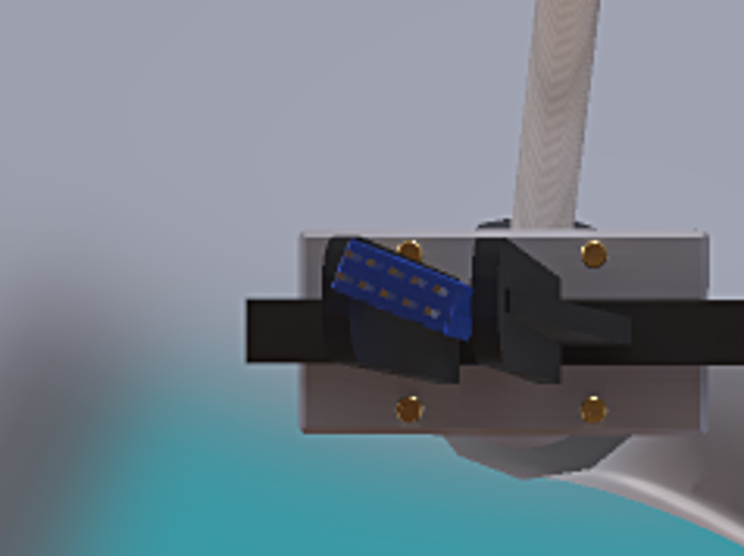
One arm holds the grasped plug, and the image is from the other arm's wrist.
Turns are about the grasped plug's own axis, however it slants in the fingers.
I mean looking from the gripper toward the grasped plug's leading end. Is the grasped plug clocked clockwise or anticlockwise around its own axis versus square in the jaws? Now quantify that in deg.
Anticlockwise, 21°
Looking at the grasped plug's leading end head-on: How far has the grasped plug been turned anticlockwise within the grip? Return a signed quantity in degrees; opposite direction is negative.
-21
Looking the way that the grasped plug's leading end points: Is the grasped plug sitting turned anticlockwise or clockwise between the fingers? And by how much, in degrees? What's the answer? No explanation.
Anticlockwise, 21°
